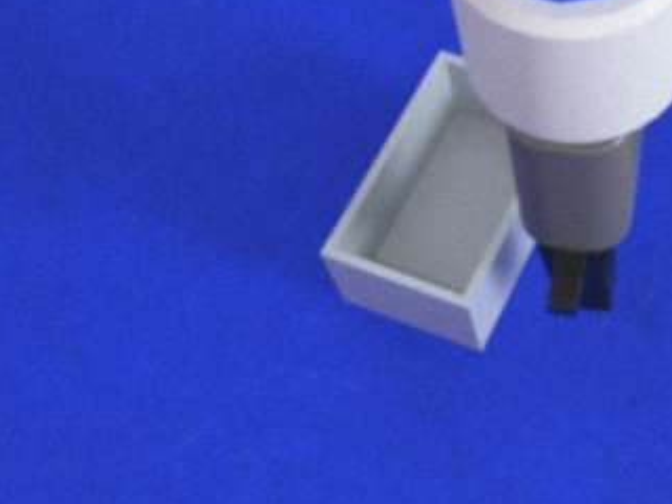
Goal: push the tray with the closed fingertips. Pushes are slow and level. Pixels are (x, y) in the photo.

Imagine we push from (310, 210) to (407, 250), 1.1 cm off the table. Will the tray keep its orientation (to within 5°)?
No

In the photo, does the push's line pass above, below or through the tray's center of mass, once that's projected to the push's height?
Below it

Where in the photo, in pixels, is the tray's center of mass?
(462, 203)

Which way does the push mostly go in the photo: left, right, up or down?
right
